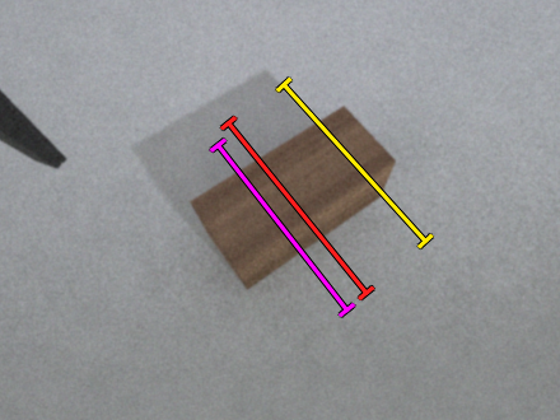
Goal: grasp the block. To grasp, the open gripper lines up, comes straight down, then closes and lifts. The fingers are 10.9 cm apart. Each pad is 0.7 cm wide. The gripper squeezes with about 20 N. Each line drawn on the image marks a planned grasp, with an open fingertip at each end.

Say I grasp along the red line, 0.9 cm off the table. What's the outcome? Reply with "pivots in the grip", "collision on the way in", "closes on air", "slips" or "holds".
holds
